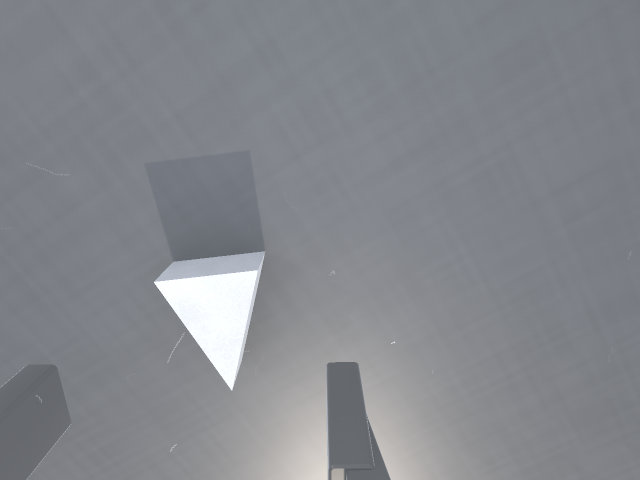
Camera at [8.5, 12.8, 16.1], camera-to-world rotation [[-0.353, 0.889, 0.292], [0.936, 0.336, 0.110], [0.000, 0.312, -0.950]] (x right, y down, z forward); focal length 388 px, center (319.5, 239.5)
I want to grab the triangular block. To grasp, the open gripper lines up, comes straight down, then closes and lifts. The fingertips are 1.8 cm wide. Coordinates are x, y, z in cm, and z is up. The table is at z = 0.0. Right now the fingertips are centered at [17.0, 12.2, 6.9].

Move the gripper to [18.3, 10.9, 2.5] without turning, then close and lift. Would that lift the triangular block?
No.

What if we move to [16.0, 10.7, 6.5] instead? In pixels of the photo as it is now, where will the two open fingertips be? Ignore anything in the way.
[25, 345] and [289, 343]

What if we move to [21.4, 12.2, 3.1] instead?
[105, 414] and [287, 412]
